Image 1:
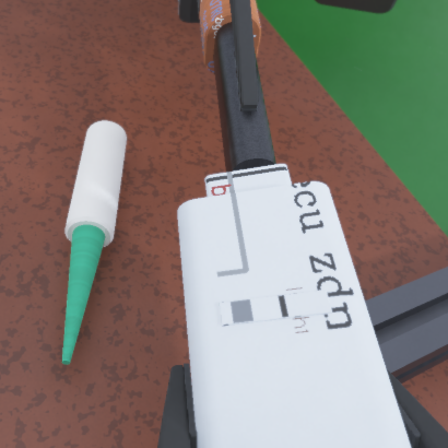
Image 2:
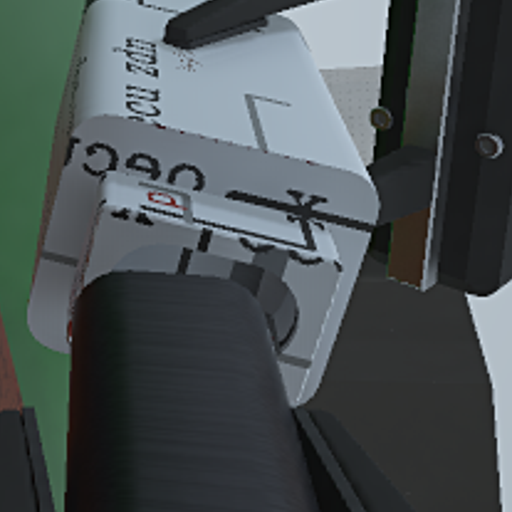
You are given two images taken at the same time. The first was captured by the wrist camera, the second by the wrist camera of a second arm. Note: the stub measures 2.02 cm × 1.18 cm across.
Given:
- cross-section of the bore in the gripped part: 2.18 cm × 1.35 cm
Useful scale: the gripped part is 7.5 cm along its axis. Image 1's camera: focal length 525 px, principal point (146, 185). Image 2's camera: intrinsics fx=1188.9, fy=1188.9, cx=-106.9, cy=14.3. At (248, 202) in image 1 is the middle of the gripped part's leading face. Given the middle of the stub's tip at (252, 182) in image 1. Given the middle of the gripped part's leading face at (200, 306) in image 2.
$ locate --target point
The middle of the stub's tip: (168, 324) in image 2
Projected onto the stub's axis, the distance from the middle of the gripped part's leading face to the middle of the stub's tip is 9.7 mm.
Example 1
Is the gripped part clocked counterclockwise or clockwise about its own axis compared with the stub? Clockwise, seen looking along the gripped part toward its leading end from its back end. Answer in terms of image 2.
counterclockwise
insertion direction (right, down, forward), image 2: [-0.16, 0.24, -0.96]
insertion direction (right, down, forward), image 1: [0.00, -0.79, 0.61]

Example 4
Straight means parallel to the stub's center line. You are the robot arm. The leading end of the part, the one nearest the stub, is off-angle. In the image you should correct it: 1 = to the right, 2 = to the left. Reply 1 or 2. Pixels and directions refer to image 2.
1

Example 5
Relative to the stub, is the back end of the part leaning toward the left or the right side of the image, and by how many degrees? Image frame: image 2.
Toward the right side, 2 degrees

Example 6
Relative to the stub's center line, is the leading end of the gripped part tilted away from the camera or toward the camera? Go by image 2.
away

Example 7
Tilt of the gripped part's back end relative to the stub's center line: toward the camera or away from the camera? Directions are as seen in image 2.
toward
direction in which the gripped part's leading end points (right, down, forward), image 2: [-0.18, 0.28, -0.94]
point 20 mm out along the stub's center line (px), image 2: (158, 243)

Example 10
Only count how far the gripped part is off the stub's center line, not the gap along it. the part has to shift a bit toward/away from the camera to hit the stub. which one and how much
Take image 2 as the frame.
toward, 3.4 mm

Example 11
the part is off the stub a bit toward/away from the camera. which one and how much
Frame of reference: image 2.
away, 3.4 mm
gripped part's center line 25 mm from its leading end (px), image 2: (189, 211)
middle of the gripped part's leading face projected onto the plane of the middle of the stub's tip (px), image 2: (207, 350)
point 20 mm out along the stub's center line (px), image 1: (261, 247)

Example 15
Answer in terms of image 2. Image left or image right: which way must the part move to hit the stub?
Image left

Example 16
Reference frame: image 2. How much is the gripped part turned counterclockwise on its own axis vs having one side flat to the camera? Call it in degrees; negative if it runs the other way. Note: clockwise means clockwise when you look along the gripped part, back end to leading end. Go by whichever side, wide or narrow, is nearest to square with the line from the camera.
+20
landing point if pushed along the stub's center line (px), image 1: (244, 172)

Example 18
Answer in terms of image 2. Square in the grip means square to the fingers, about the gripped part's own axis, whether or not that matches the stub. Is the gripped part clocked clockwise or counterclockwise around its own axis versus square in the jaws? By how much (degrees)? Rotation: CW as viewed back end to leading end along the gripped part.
counterclockwise, 11 deg

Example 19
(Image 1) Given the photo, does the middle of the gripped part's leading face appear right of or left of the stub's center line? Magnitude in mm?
left, 1.7 mm

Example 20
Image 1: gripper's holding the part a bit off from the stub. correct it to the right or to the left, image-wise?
to the right
